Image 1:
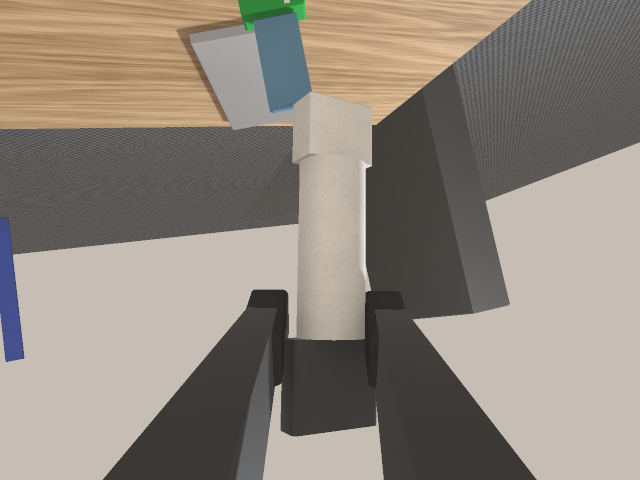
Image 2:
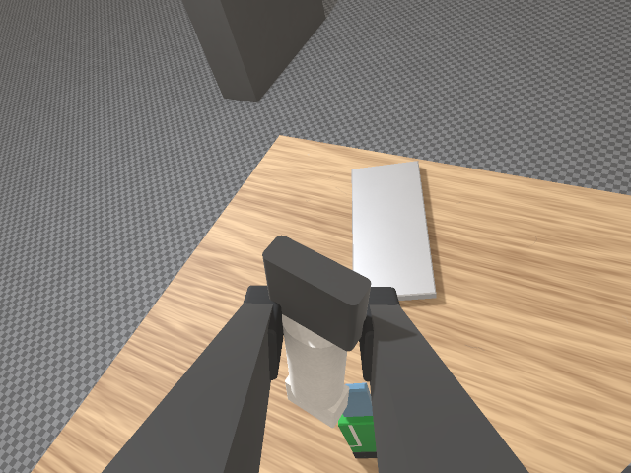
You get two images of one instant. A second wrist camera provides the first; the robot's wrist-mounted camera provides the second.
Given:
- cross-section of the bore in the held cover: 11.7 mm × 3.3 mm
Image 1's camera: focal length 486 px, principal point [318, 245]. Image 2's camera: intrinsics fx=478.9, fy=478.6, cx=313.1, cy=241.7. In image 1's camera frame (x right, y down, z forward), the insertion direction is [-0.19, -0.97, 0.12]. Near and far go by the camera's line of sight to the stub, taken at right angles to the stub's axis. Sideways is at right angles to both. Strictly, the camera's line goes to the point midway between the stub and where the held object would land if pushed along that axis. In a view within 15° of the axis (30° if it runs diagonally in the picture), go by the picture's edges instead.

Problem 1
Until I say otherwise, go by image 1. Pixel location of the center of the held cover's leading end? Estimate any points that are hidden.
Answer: [333, 105]

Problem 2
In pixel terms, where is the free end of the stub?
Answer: [292, 108]

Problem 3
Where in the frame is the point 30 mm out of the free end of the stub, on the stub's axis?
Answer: [314, 222]

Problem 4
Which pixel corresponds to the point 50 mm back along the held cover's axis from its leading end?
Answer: [330, 314]

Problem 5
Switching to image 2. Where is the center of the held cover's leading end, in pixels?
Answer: [317, 401]

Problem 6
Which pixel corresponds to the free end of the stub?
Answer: [349, 387]

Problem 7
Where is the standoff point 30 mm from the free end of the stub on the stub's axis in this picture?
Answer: [332, 347]

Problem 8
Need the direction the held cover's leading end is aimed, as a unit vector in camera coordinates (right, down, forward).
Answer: [0.01, 0.61, 0.79]

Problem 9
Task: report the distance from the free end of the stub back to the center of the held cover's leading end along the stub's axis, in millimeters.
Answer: 3.6 mm

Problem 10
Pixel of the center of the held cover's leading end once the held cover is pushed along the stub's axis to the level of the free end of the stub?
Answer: [319, 405]

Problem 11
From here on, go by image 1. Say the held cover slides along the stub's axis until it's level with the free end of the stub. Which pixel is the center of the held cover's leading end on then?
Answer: [330, 91]

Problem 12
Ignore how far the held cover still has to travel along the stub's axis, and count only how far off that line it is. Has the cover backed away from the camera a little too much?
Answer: No

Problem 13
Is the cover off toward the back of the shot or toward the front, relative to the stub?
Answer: Toward the front

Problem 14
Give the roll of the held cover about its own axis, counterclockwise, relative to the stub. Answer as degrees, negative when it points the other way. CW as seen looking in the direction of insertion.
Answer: -32

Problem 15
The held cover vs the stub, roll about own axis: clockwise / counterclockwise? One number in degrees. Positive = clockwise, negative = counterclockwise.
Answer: 32

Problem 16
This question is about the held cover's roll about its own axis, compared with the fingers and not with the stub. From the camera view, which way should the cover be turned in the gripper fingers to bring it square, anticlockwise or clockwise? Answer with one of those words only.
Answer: anticlockwise

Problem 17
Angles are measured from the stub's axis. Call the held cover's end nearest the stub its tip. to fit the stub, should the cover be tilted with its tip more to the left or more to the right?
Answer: left

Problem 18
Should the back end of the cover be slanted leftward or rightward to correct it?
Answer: It should be slanted rightward.

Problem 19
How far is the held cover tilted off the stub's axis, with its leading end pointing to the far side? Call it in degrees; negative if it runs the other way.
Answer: 1

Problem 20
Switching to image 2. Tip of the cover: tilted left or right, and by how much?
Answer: Left by 10°

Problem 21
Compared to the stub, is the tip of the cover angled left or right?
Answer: Left.
